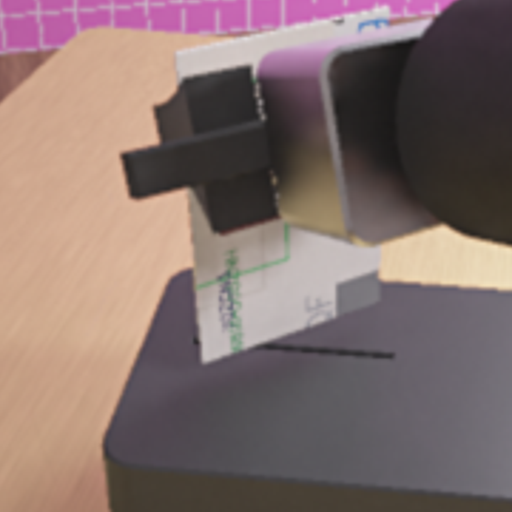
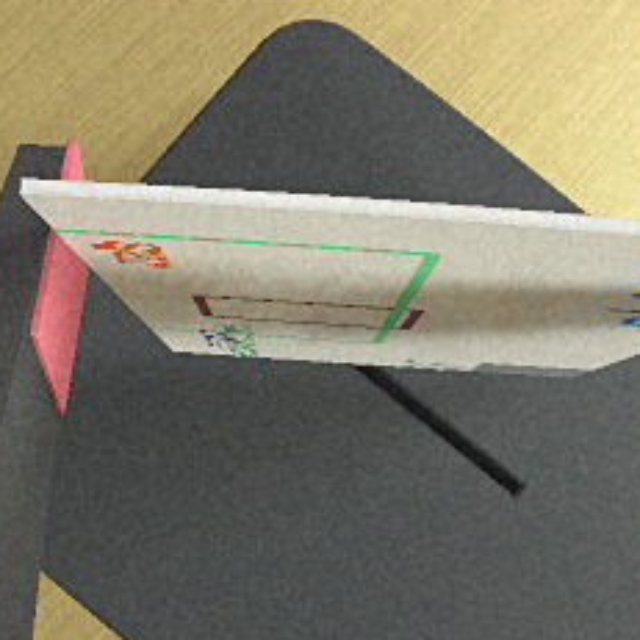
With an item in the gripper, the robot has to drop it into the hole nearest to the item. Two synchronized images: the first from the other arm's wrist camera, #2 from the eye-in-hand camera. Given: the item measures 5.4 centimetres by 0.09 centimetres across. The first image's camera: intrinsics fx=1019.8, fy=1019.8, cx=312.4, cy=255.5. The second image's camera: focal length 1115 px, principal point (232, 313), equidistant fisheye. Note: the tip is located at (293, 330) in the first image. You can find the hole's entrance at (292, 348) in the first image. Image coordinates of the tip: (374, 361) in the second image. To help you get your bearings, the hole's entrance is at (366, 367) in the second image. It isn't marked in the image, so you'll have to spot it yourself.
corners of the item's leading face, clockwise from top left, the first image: (206, 359), (373, 302), (374, 303), (208, 361)
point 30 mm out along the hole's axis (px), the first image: (293, 255)
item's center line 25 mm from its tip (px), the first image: (291, 254)
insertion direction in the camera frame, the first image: [-0.02, 0.85, 0.53]
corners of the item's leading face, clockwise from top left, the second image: (183, 345), (561, 370), (561, 377), (182, 352)
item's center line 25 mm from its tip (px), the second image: (390, 339)
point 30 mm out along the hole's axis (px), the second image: (396, 338)
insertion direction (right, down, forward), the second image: [0.01, 0.16, 0.99]
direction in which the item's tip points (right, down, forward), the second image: [0.05, 0.14, 0.99]
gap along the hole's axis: 5.6 mm
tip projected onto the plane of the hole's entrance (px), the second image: (369, 366)
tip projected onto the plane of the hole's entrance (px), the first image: (293, 347)
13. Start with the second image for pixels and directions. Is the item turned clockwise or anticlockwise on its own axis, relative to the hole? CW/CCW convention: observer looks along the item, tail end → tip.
anticlockwise
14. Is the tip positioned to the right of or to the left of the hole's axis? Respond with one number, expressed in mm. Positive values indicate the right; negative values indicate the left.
0.5
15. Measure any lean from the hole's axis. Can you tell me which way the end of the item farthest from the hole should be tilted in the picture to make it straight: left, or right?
Right
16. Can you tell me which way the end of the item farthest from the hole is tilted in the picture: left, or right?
Left
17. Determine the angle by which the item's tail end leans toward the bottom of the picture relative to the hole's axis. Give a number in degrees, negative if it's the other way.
1
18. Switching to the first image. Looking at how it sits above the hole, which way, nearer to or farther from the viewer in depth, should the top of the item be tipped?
Away from the viewer
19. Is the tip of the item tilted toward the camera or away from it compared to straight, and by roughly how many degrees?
Away from the camera, 2°
